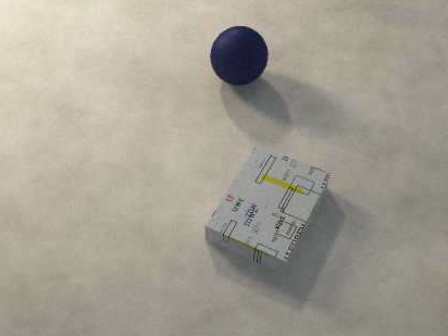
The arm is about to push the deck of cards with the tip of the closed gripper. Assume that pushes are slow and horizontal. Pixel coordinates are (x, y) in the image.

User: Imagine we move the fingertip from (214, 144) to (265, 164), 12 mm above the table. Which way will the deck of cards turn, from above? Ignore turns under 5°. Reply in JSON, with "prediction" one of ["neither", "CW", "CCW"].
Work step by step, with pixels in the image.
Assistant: In the image, it goes mostly right.
The center of mass is at (269, 205).
The push's line passes above the center of mass.
Pushing right, above the center of mass, turns it clockwise.
Answer: {"prediction": "CW"}
